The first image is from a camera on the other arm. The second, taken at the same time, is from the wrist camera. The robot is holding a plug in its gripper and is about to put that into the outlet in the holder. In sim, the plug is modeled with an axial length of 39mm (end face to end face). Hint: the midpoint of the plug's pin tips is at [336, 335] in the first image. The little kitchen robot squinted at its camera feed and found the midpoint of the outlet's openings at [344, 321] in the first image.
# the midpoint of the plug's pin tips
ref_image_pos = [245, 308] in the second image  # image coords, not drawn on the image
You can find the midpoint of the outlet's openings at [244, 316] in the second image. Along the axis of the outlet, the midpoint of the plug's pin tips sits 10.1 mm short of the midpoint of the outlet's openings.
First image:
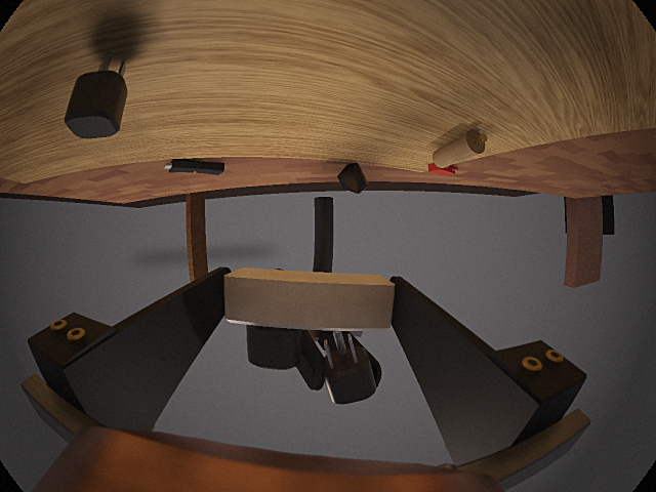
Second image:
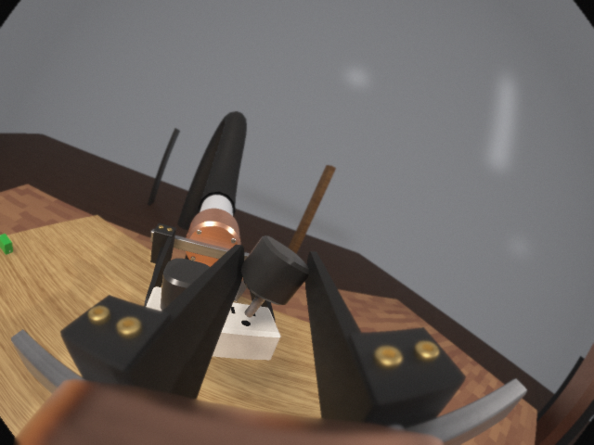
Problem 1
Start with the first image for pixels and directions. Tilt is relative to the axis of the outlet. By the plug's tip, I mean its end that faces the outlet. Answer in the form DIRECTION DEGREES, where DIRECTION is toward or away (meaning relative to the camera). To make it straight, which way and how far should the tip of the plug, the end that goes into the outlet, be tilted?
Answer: away 3

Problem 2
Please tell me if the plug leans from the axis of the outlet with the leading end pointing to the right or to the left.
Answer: left

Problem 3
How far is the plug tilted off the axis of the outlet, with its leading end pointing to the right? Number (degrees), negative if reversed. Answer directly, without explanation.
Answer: -18

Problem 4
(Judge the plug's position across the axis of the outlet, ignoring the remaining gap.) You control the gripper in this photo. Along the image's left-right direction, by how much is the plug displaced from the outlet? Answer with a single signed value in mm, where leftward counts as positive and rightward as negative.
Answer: +3.1 mm

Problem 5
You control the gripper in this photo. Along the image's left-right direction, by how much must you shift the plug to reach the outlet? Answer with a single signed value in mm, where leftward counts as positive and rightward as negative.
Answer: -3.1 mm

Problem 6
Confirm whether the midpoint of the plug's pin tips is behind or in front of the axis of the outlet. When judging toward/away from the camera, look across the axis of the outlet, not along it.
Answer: behind

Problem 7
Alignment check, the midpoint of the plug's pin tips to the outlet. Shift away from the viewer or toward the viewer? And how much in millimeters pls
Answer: toward, 5.0 mm

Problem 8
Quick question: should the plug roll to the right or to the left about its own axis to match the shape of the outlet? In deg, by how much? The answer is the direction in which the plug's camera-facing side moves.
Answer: right, 3°
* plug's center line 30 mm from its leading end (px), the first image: [349, 378]
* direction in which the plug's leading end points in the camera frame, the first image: [-0.26, -0.96, -0.06]
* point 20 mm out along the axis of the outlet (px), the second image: [253, 288]
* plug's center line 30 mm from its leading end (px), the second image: [277, 265]
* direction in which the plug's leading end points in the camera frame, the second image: [-0.59, 0.80, 0.02]
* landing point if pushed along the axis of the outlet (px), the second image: [241, 322]
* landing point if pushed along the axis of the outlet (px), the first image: [338, 317]

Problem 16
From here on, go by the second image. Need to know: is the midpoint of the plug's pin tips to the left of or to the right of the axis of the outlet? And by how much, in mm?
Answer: left, 0.7 mm

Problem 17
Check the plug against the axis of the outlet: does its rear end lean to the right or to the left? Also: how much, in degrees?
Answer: right, 17°

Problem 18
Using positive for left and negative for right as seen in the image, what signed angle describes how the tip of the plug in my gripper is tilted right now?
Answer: 17°
